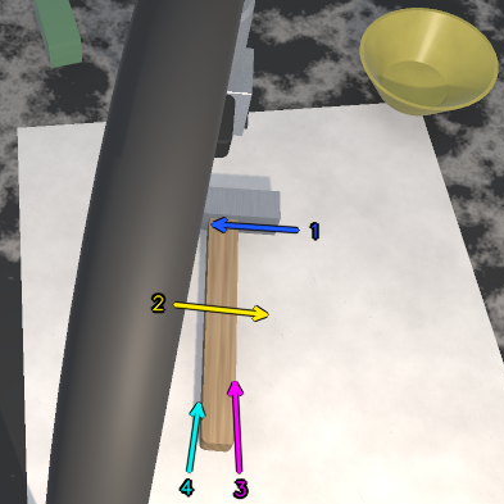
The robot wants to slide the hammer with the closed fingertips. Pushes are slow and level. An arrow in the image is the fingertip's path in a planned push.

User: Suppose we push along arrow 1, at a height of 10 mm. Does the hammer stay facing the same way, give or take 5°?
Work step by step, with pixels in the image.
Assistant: The push goes from (296, 230) to (214, 224).
In the image, it goes mostly left.
The center of mass is at (226, 222).
The push's line passes through the center of mass.
Pushing left, through the center of mass, slides it with almost no turn.
Answer: Yes
